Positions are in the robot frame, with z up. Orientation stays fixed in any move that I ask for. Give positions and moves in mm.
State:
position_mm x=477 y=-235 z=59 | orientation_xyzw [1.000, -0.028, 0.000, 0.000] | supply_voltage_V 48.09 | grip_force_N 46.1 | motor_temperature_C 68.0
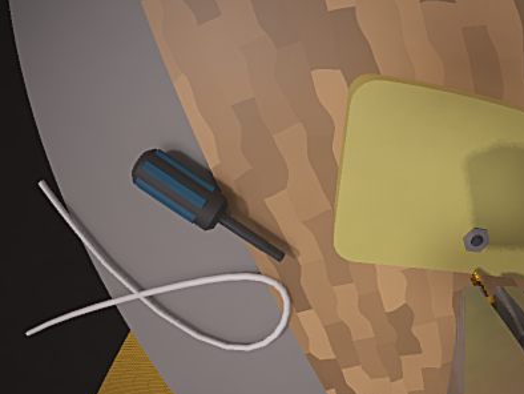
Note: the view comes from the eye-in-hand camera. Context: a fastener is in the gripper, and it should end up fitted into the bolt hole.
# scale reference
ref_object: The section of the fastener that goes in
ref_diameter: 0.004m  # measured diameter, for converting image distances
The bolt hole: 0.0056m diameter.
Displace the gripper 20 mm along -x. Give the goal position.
x=457 y=-235 z=59

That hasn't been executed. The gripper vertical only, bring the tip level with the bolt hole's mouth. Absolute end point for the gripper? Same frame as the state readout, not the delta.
x=477 y=-235 z=50
